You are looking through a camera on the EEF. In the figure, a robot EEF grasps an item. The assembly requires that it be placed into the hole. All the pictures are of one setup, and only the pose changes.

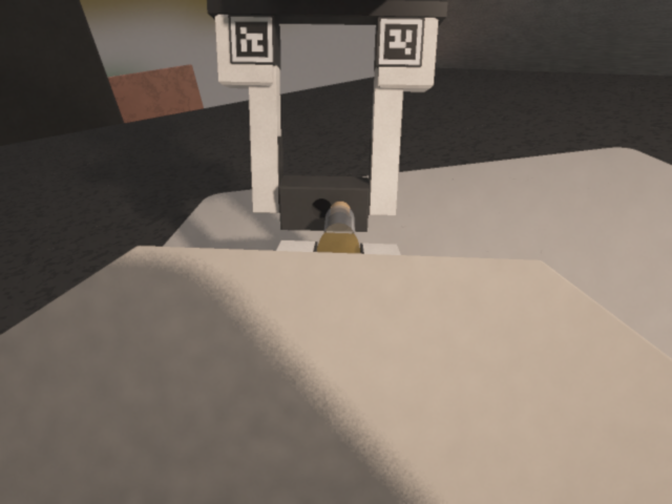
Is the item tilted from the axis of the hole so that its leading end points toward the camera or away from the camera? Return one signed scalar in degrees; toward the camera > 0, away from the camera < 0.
0

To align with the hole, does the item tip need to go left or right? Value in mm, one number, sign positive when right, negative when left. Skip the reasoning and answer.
-8

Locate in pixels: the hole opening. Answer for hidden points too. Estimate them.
[321, 208]

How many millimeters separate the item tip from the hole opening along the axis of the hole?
2 mm

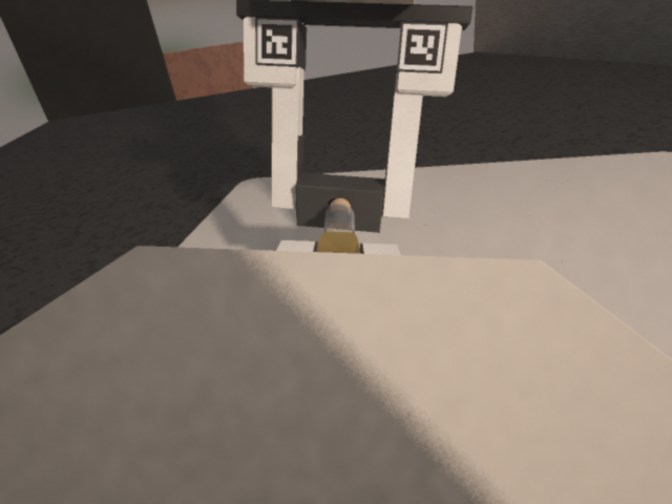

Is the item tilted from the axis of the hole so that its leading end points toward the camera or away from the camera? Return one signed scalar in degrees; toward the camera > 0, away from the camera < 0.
-2

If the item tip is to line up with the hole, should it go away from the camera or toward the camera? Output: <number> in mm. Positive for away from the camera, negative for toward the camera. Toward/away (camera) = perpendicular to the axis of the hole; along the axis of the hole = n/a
4

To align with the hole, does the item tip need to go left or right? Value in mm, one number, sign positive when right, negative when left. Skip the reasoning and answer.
-2

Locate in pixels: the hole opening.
[336, 207]

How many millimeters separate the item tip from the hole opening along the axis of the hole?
7 mm

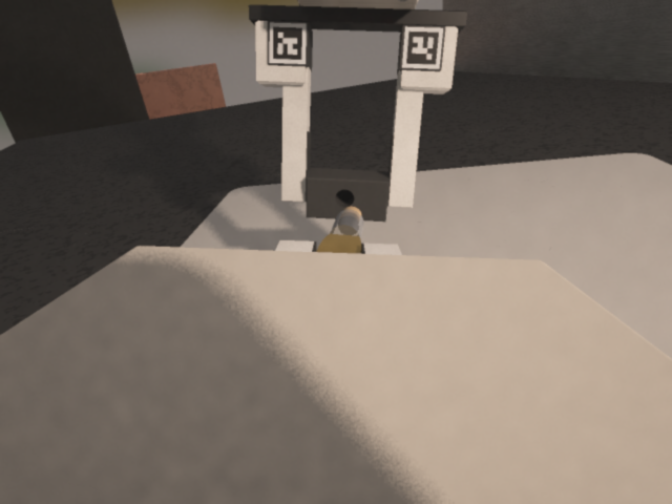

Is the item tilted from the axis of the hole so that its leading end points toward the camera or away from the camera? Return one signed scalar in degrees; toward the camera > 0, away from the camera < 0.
-3

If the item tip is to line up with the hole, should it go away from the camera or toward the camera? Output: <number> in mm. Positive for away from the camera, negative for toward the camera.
0

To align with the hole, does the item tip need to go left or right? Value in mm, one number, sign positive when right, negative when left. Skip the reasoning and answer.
-4

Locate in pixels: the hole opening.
[344, 198]

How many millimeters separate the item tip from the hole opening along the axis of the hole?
19 mm

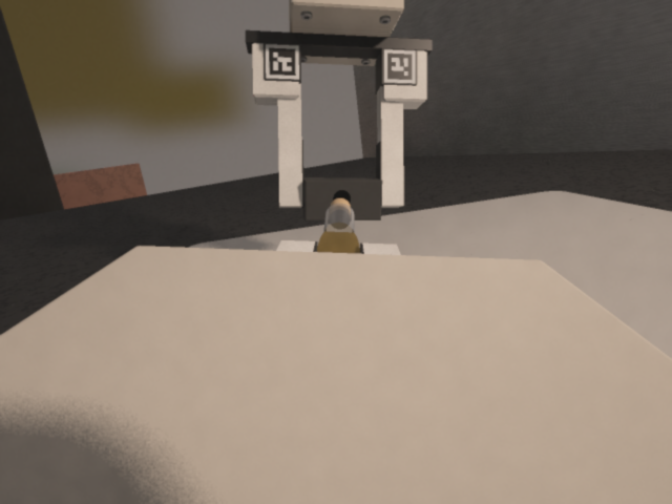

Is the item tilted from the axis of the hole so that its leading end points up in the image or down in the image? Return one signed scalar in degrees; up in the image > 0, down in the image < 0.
15

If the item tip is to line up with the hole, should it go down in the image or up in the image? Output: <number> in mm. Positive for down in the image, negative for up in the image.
0

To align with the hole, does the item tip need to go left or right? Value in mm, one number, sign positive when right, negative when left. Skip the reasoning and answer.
4

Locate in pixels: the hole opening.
[341, 198]

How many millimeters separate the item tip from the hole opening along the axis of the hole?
Hard to tell when looking along the axis: roughly 16 to 36 mm. A look from the side would help.

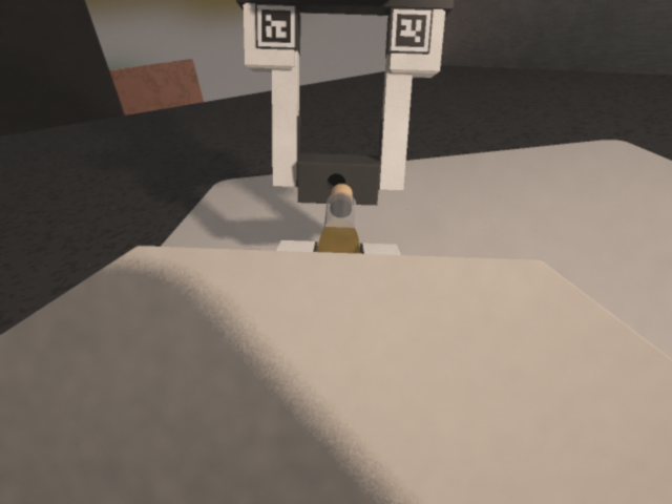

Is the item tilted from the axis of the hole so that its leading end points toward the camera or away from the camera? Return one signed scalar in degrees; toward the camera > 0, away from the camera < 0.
12

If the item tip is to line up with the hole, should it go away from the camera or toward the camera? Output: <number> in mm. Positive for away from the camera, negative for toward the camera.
4

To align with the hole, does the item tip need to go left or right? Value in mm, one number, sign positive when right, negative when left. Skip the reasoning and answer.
-2

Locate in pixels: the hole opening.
[336, 182]

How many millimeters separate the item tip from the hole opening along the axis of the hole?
23 mm
